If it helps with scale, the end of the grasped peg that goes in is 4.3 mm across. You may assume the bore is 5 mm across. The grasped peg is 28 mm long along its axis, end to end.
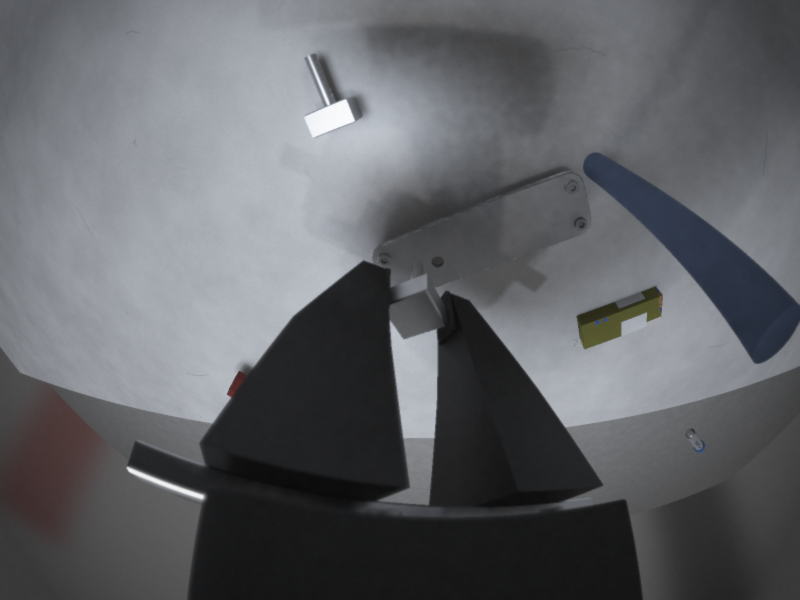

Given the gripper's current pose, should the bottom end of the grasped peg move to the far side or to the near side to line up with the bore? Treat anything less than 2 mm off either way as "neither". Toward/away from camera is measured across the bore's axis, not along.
far side
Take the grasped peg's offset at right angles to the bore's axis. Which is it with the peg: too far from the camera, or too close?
Too close to the camera, 4 mm.
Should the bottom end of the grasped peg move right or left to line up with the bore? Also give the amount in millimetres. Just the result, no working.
right, 8 mm
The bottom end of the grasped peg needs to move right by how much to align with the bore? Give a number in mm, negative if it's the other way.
8
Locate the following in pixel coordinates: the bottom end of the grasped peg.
[417, 266]
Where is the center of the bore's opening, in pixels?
[437, 261]
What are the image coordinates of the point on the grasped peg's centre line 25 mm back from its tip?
[414, 310]
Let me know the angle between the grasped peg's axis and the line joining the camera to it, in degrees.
32°
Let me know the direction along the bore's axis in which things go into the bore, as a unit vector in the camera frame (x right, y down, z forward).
[0.08, -0.61, 0.79]
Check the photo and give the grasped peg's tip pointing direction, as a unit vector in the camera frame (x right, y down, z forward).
[0.08, -0.61, 0.79]
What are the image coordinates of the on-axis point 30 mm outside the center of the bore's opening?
[439, 311]
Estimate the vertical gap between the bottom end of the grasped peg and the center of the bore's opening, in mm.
10 mm
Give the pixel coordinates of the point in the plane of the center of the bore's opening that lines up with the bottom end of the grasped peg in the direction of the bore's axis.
[418, 252]
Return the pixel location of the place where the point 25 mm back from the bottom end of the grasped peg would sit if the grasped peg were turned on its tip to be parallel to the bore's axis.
[414, 310]
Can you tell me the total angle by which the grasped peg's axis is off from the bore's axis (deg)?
0°
